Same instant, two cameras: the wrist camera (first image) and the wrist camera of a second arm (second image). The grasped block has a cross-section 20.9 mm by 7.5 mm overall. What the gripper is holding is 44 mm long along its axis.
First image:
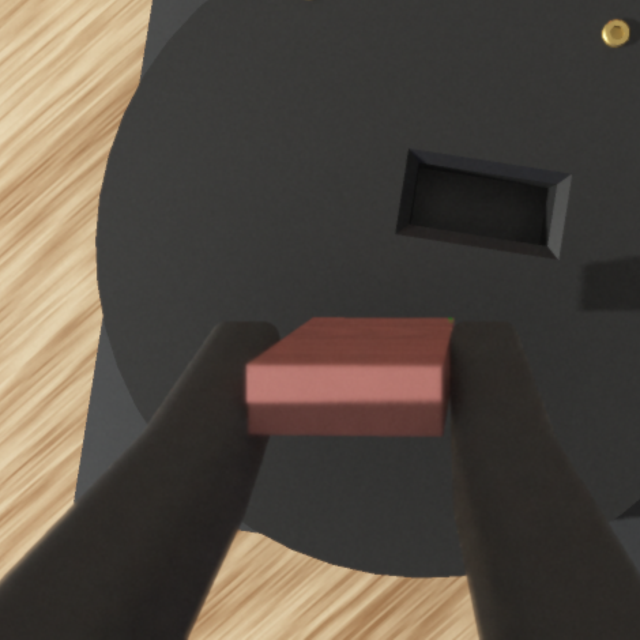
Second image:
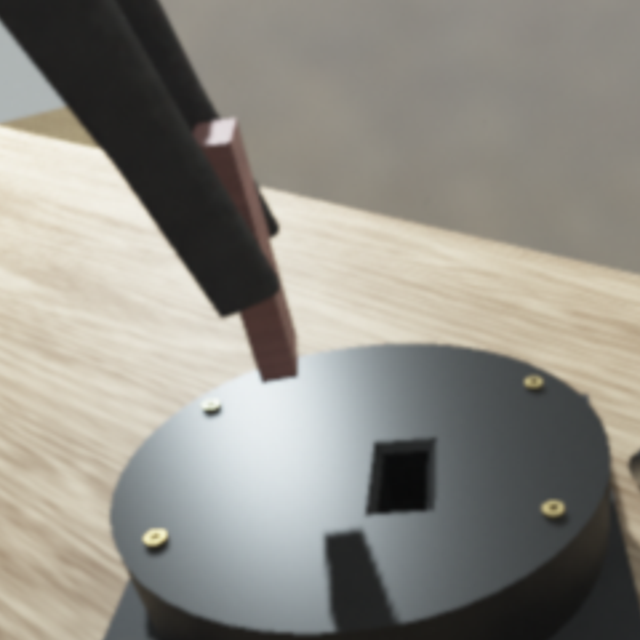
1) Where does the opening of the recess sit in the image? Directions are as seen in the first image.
(483, 204)

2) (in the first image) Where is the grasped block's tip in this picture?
(383, 343)

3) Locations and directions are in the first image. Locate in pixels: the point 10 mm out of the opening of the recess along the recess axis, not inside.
(486, 202)

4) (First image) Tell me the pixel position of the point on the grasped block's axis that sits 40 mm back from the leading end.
(349, 393)

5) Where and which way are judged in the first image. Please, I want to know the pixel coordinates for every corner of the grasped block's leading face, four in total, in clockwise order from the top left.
(313, 317), (454, 317), (454, 368), (313, 368)

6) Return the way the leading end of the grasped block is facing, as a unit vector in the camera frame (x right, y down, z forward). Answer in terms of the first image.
[0.05, -0.04, 1.00]

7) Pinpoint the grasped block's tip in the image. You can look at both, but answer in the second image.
(280, 359)

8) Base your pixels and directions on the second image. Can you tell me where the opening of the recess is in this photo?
(402, 474)

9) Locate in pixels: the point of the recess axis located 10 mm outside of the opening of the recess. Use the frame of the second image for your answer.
(396, 436)

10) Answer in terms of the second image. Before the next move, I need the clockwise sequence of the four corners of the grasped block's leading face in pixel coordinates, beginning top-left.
(264, 343), (297, 337), (298, 377), (261, 384)

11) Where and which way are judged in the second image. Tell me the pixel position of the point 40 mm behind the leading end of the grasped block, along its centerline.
(219, 156)

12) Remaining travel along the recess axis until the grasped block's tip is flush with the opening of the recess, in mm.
23.2 mm

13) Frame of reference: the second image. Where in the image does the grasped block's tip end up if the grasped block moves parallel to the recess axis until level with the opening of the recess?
(304, 451)

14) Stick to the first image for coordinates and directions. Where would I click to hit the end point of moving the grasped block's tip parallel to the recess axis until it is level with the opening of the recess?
(390, 329)

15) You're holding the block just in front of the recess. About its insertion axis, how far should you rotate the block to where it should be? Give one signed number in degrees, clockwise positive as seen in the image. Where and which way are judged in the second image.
+9°

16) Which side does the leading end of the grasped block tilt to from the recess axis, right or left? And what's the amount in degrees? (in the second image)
right, 2 deg

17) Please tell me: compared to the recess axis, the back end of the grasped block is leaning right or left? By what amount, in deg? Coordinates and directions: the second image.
left, 2 deg

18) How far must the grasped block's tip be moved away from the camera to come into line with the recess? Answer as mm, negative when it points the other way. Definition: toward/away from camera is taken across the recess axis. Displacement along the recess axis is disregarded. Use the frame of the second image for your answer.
-16.9

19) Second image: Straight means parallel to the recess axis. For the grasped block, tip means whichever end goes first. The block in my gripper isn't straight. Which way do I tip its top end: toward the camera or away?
Toward the camera.
